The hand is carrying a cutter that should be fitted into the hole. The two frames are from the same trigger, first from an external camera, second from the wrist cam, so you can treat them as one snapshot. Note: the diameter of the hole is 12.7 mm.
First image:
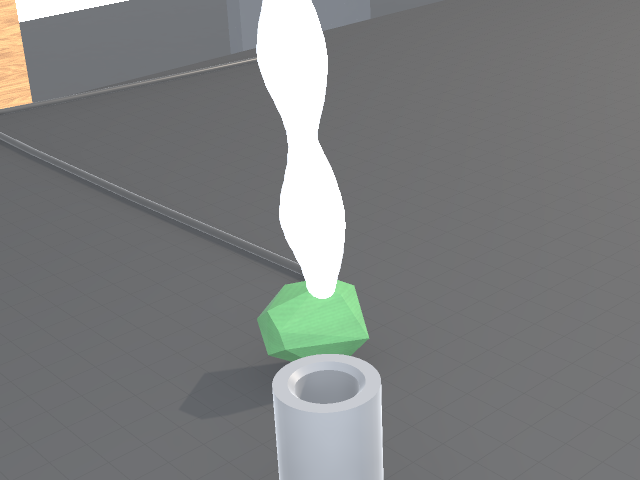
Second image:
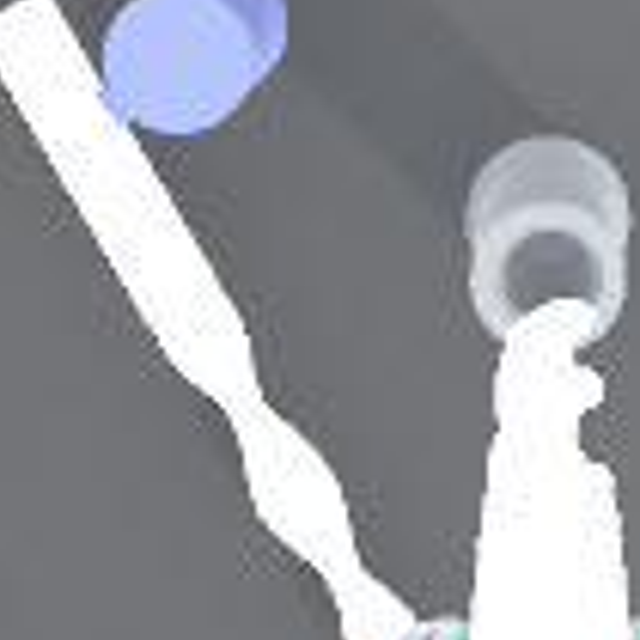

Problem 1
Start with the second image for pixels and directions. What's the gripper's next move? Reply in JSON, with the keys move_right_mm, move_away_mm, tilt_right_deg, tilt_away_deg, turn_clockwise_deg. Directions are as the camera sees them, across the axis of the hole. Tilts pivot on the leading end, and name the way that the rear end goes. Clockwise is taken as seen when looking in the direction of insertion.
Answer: {"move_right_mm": -0.2, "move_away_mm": 0.2, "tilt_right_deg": 0, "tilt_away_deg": 4, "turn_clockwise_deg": 0}
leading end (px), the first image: [320, 284]
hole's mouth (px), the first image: [326, 381]
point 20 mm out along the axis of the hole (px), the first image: [321, 290]
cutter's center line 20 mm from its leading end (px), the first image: [308, 184]
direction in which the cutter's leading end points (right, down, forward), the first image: [0.11, 0.91, 0.41]
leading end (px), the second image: [549, 327]
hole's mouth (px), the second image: [548, 279]
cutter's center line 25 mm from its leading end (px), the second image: [550, 386]
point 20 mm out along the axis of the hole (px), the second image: [548, 327]
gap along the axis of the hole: 21.0 mm
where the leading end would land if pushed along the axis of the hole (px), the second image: [549, 277]
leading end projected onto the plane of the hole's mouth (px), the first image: [325, 381]
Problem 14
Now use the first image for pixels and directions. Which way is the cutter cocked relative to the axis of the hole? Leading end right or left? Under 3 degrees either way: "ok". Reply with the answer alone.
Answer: right
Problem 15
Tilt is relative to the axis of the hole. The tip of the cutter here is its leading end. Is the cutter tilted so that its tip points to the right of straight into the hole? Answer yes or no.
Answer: yes
